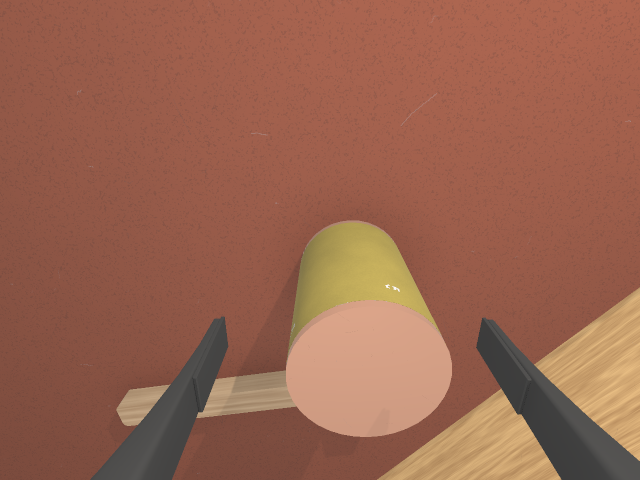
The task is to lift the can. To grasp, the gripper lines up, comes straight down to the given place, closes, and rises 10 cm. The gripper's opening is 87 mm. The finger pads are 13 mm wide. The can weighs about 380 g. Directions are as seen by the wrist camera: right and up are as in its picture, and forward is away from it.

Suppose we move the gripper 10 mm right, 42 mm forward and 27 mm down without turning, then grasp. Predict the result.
It's held firmly, and lifts cleanly.

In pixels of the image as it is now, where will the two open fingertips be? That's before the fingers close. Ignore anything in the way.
(272, 364) and (459, 365)

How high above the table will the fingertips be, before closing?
103 mm

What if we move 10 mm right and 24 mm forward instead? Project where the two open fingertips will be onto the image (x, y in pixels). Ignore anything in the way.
(266, 316) and (477, 317)

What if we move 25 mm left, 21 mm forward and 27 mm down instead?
(179, 383) and (393, 384)
